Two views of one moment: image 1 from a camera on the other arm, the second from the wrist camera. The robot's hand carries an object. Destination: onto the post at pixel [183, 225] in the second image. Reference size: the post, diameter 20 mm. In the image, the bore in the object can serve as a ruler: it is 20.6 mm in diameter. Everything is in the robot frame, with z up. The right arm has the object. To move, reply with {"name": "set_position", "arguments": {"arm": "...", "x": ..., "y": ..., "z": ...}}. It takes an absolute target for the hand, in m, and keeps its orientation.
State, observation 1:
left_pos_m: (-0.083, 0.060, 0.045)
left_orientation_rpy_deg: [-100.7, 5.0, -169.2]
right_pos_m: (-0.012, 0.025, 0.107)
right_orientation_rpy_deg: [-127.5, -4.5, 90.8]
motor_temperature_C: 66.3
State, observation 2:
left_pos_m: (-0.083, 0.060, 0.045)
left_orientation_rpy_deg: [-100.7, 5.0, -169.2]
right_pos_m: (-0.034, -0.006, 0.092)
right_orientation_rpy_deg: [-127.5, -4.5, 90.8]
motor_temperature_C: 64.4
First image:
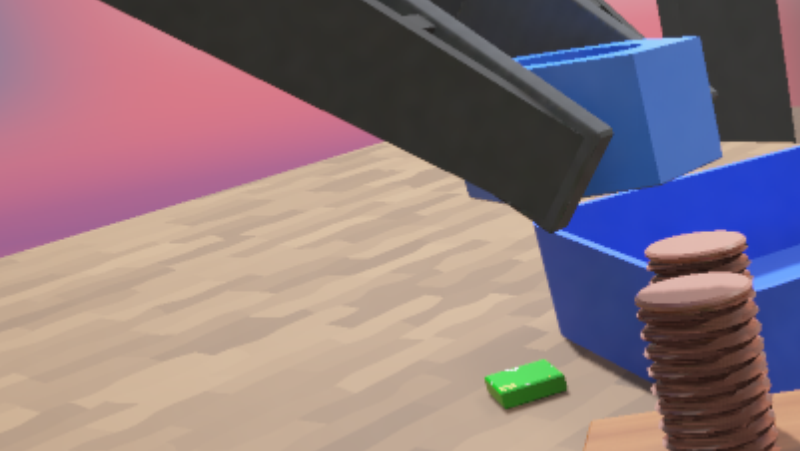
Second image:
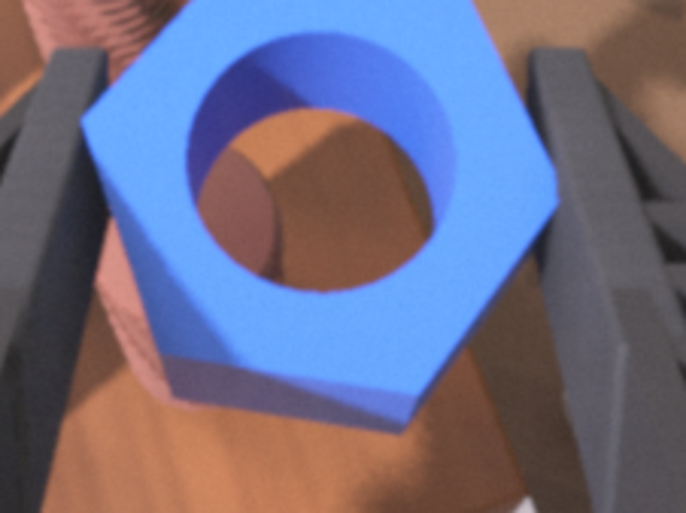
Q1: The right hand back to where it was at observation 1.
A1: {"name": "set_position", "arguments": {"arm": "right", "x": -0.012, "y": 0.025, "z": 0.107}}
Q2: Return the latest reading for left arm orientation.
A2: [-100.7, 5.0, -169.2]
